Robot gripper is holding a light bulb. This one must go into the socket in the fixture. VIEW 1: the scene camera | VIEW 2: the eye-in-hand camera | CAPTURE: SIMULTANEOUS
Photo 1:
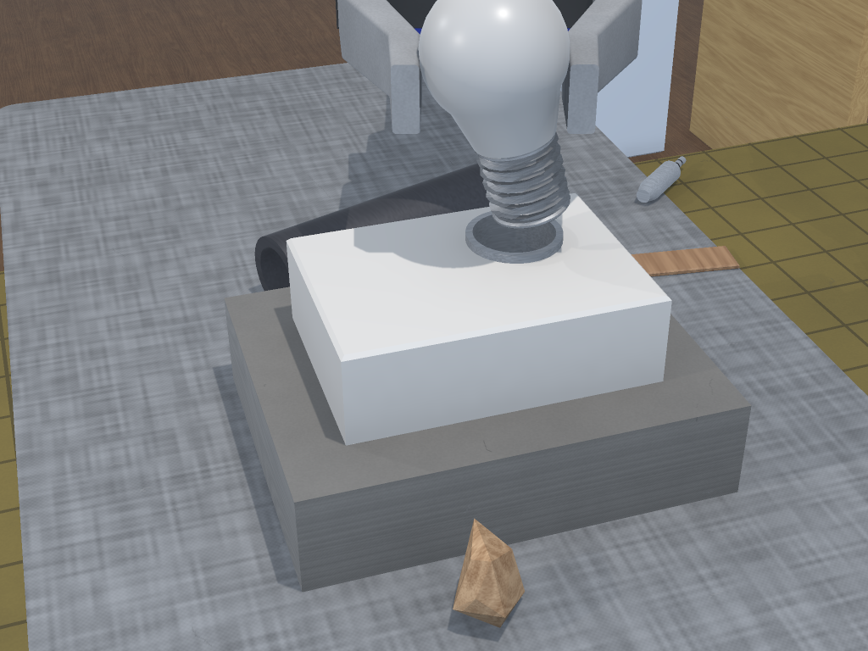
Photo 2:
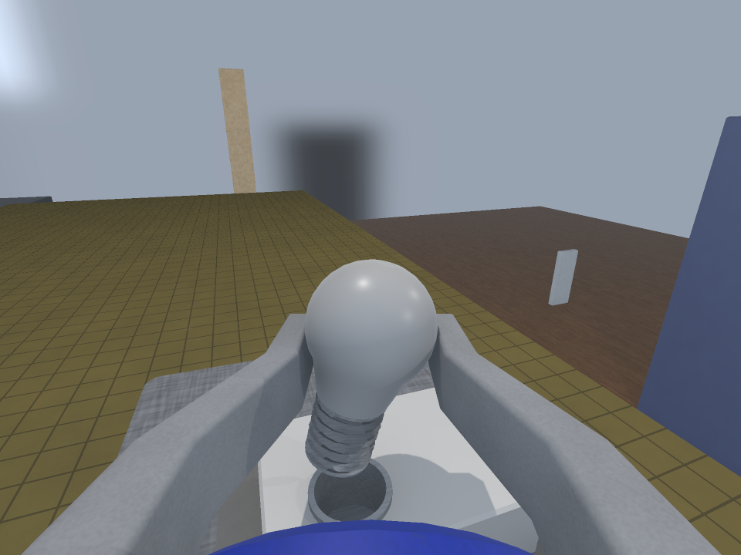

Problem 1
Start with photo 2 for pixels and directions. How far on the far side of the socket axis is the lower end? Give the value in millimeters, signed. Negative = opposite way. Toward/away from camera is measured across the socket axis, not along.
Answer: +6
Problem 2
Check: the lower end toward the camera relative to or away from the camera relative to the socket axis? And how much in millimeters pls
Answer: 6 mm away
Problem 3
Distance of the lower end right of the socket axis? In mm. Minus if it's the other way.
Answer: -4
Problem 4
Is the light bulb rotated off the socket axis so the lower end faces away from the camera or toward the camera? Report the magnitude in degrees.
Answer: 1.3 degrees toward
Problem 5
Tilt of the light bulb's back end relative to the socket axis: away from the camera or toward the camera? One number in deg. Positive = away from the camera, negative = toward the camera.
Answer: +1.3
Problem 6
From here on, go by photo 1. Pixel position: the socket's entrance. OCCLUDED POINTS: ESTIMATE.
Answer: (514, 231)
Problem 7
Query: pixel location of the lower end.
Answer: (531, 207)
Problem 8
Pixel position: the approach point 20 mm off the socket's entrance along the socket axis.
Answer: (515, 175)
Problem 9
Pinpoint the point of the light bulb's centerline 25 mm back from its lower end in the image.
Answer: (514, 138)
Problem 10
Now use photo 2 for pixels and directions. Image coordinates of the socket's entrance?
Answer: (350, 487)
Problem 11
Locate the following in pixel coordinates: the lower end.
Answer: (337, 451)
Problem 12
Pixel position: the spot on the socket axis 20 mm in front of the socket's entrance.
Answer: (349, 446)
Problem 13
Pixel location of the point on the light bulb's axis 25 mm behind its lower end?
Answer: (352, 396)
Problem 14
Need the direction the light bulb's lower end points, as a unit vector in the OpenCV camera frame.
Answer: [-0.24, 0.92, 0.30]
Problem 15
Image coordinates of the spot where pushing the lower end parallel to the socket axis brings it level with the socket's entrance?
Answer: (338, 474)
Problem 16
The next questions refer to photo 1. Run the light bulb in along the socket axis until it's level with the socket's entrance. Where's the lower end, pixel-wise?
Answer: (530, 240)
